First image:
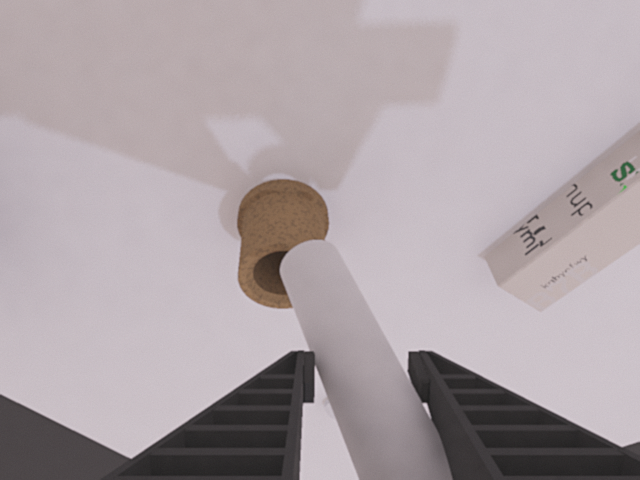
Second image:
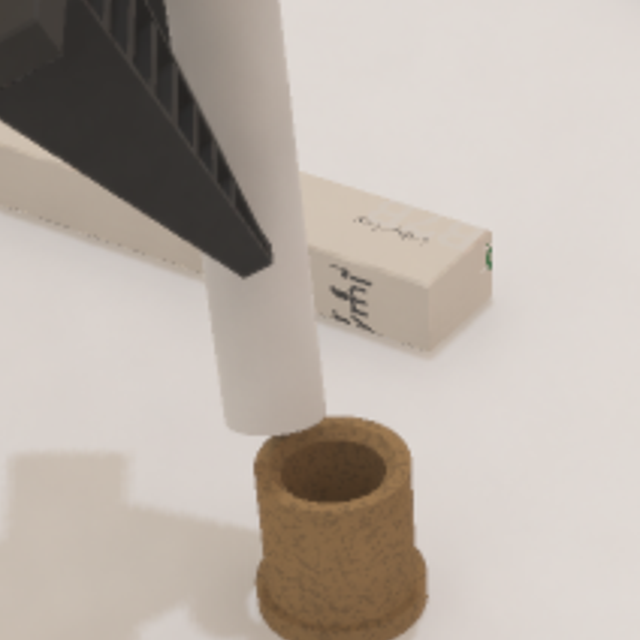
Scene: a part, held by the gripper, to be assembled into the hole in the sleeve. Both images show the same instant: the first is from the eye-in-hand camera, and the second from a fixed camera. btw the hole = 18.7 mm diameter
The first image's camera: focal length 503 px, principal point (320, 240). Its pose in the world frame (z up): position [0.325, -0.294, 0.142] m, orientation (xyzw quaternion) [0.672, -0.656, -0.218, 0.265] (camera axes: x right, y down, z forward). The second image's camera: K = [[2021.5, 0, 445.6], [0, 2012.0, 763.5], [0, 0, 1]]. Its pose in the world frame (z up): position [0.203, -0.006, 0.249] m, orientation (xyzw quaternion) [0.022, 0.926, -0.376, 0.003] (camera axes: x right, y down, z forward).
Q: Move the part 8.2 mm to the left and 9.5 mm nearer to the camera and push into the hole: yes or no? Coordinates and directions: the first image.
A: No. That move goes the wrong way. Tilt the part's back end 15° to the left and 2° further from the camera, pivoting on its leading end. Move the part 8.2 mm to the left and 9.5 mm further from the camera. Then push it straight in.
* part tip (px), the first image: (310, 265)
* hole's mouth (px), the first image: (283, 278)
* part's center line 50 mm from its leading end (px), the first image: (378, 411)
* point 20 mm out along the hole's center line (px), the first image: (283, 329)
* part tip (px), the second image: (275, 416)
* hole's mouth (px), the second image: (332, 462)
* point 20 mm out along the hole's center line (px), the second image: (325, 368)
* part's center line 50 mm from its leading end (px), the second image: (239, 131)
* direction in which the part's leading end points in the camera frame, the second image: [0.08, 0.85, 0.52]
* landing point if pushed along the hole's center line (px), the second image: (277, 438)
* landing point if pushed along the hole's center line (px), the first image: (310, 254)
